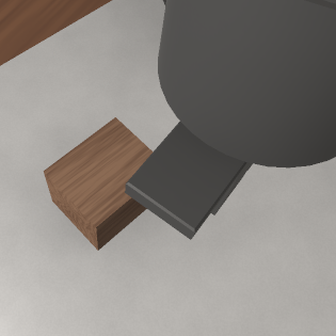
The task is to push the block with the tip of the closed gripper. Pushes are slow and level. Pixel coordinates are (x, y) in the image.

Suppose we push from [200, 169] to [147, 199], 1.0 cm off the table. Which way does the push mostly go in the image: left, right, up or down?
left

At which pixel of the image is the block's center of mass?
[106, 185]

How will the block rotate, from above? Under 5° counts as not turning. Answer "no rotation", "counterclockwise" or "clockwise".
clockwise
